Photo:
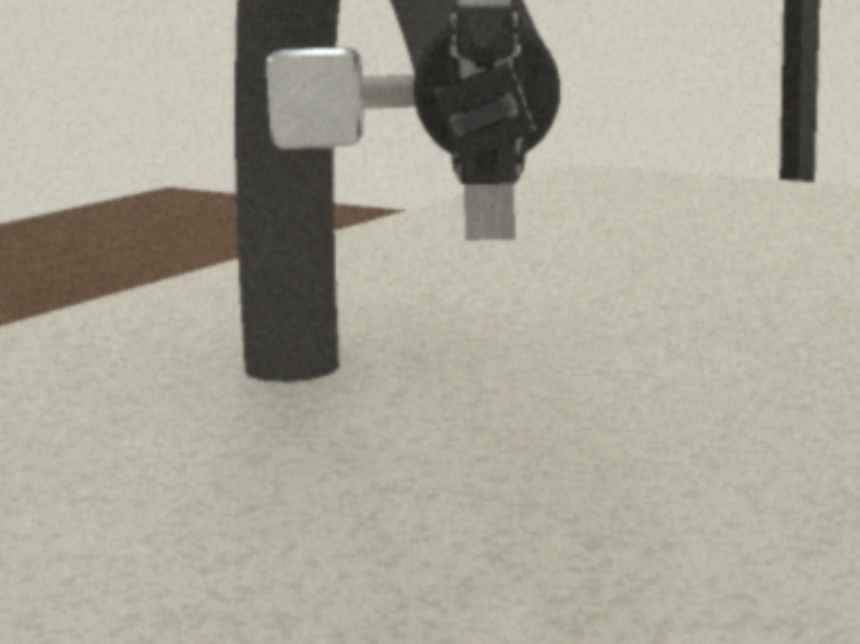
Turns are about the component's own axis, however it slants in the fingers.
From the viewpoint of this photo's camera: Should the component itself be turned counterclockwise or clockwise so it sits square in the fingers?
Clockwise

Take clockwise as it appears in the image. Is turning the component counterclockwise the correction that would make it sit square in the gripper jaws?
No

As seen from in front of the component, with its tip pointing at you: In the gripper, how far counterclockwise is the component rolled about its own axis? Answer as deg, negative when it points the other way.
19

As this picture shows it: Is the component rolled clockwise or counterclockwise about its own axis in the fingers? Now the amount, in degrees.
19 degrees counterclockwise
